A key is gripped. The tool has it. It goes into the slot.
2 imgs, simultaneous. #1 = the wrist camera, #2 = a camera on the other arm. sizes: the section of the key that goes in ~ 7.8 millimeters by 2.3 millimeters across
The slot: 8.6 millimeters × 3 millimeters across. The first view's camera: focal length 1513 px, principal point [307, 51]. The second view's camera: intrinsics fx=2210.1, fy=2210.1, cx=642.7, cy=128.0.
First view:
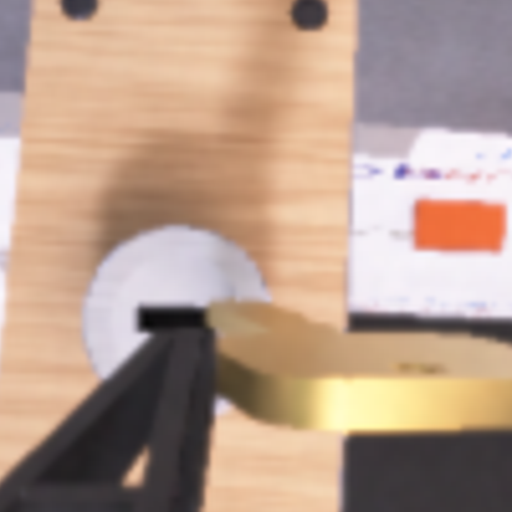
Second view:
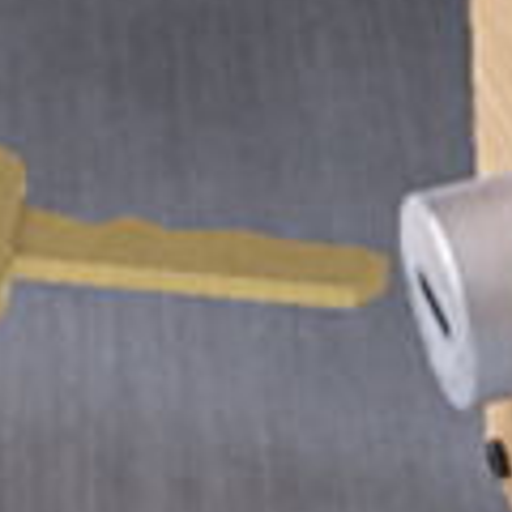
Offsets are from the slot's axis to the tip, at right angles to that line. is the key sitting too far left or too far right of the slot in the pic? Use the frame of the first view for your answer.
too far right
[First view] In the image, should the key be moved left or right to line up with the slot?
Left
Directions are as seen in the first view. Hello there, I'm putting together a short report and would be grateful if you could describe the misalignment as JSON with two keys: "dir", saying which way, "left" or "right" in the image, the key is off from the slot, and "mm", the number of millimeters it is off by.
{"dir": "right", "mm": 6.4}
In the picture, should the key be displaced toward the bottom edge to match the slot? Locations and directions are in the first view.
Yes
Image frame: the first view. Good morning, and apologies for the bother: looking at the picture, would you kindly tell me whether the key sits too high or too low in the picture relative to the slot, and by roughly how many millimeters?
Too high, by 0.8 mm
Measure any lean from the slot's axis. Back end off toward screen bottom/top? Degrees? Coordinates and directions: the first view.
Toward screen bottom, 13°
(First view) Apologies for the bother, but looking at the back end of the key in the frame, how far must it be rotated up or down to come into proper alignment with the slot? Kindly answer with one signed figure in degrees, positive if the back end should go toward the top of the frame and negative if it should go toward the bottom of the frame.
+13°
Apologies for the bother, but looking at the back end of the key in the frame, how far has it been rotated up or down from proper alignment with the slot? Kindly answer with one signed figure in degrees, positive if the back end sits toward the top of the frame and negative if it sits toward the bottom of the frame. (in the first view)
-13°
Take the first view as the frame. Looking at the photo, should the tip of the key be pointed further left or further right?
It should be pointed further right.
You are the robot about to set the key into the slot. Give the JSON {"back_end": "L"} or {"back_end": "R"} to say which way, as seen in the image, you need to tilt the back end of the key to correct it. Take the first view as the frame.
{"back_end": "L"}
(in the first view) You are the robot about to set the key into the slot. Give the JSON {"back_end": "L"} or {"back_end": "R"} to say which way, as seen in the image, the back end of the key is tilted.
{"back_end": "R"}
